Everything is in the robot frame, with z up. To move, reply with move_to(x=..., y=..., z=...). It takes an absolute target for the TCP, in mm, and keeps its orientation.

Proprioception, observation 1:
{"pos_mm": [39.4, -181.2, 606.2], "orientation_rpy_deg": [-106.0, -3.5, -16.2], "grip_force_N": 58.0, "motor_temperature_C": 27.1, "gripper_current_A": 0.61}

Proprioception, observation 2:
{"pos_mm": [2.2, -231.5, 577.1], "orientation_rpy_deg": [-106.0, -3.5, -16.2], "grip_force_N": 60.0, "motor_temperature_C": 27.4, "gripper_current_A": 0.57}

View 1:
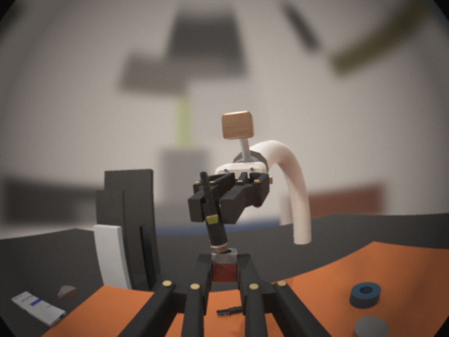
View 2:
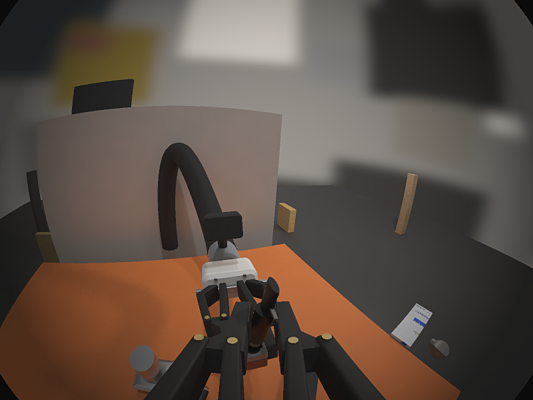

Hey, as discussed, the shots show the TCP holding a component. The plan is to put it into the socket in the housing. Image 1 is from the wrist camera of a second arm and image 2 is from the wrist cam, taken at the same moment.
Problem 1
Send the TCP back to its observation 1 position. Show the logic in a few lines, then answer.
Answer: Now at [2.2, -231.5, 577.1]
Move by [37.2, 50.3, 29.1]
x: 2.2 + 37.2 = 39.4
y: -231.5 + 50.3 = -181.2
z: 577.1 + 29.1 = 606.2
So: move_to(x=39.4, y=-181.2, z=606.2)
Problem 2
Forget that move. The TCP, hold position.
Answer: move_to(x=2.2, y=-231.5, z=577.1)
